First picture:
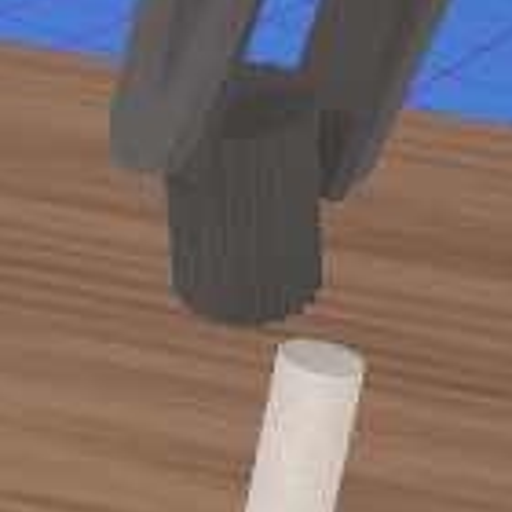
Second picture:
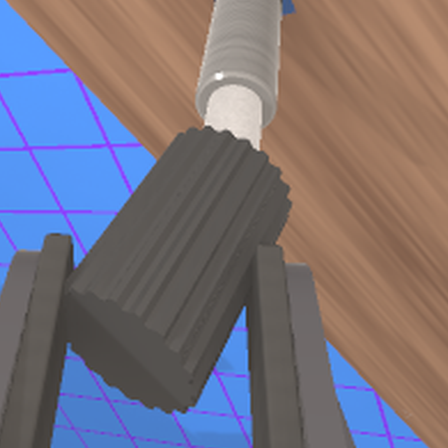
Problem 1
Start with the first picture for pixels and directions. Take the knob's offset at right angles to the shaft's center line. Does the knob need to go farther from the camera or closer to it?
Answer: Closer to the camera, by 8.4 mm.
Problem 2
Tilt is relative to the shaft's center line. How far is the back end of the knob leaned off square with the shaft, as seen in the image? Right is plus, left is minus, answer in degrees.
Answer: -11°
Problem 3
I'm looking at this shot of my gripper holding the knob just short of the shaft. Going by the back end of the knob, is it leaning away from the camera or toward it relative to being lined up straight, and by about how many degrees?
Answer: Toward the camera, 17°
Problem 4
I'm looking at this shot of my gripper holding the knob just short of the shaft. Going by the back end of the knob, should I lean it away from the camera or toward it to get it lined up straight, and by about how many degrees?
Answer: Away from the camera, 17°
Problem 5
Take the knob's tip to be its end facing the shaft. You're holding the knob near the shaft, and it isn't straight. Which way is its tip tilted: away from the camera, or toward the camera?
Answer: away
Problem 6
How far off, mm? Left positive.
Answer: 8.3 mm
